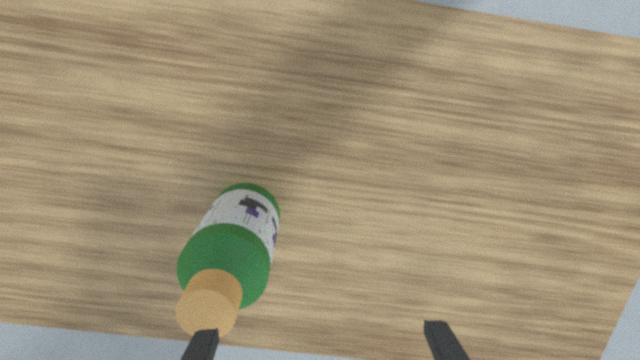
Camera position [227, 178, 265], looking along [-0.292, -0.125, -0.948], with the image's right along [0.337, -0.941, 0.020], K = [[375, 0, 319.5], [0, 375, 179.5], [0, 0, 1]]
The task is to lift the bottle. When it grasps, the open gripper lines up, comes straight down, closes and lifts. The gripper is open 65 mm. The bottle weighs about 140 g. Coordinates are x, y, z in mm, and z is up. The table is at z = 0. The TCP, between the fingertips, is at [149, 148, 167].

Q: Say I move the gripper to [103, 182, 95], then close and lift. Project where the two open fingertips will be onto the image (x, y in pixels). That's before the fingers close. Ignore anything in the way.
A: [164, 288] and [288, 283]

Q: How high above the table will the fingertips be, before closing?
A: 95 mm

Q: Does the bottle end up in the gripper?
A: Yes

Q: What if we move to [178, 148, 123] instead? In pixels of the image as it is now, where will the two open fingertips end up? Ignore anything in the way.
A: [262, 203] and [422, 197]

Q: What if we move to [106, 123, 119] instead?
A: [270, 345] and [405, 340]

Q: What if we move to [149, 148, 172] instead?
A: [213, 344] and [426, 335]

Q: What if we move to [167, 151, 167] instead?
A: [223, 284] and [438, 276]

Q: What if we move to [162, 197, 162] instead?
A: [74, 247] and [289, 239]

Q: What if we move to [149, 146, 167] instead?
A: [225, 335] and [429, 327]

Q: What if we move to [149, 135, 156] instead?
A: [263, 321] and [448, 313]

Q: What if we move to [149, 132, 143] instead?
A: [274, 299] and [443, 293]
